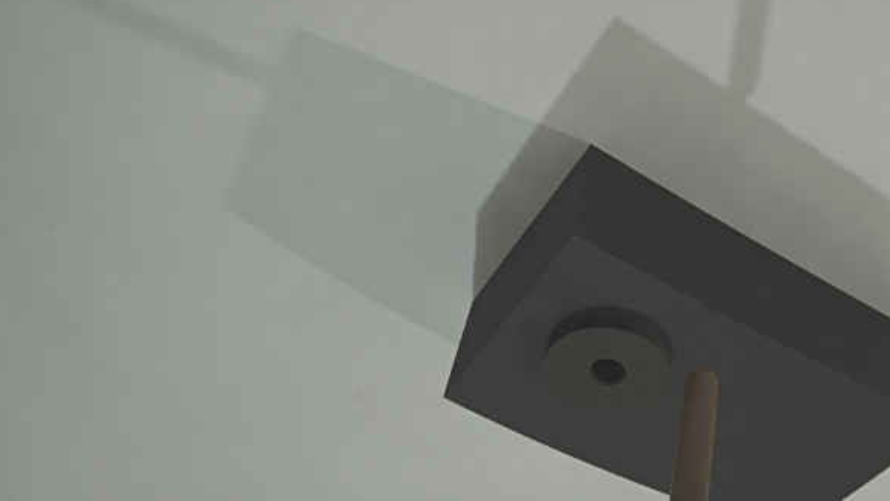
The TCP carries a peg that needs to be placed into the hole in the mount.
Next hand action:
Tilt the peg's tail end 7° right and 2° away from the camera, pivoting on its tip. Shift the peg 0.0146 m left and 0.0060 m away from the camera. Then slide it straight in.
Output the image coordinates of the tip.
(703, 367)
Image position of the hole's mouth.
(606, 372)
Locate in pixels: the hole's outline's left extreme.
(589, 371)
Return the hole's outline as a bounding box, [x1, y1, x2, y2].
[589, 360, 624, 383]
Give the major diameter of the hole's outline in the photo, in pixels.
35
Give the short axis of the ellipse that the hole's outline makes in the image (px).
23
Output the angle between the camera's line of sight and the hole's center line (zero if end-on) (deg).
47
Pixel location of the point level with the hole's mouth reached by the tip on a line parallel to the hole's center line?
(702, 347)
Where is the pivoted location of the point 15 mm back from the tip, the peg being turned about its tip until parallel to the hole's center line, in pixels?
(708, 447)
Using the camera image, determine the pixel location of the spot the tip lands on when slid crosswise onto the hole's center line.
(605, 392)
